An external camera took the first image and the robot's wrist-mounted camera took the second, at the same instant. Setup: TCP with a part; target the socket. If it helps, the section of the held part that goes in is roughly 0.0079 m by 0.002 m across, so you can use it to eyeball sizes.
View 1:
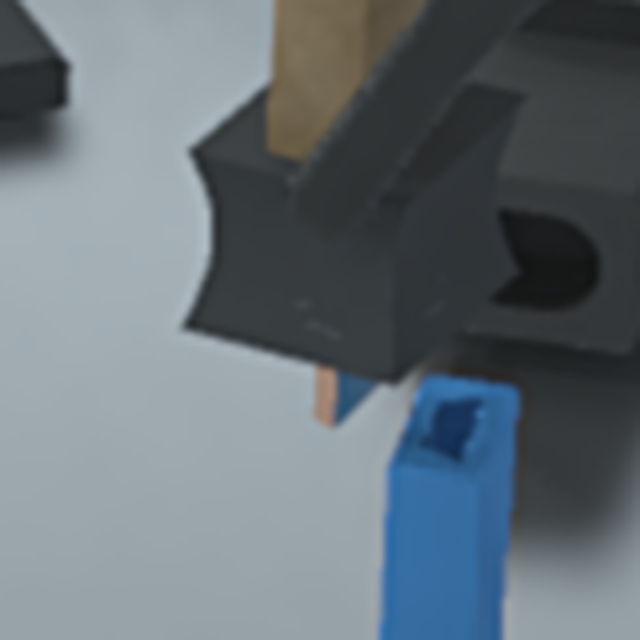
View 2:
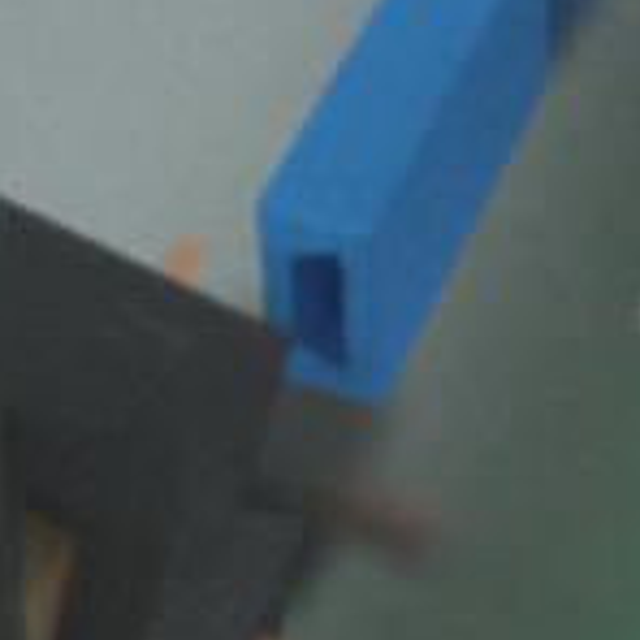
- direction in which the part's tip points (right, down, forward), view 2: [0.49, -0.56, 0.67]
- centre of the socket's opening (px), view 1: (452, 425)
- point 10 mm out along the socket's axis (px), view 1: (459, 302)
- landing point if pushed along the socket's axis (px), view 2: (186, 274)
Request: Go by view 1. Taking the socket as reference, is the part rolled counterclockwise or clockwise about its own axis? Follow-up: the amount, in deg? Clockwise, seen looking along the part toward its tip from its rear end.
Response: 14° clockwise
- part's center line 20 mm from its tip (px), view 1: (357, 154)
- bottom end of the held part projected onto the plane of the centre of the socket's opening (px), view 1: (344, 411)
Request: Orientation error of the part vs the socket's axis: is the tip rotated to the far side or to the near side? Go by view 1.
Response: near side
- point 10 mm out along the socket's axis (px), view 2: (242, 444)
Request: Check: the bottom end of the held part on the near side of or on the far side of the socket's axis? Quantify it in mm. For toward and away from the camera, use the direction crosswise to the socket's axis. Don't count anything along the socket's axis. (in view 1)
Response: 1.1 mm to the far side
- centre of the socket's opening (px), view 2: (317, 309)
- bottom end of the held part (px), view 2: (183, 280)
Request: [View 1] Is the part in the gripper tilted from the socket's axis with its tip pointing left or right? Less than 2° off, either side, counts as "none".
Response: none
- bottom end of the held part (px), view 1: (344, 405)
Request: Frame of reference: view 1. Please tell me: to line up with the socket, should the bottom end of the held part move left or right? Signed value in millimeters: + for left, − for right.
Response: -7.6
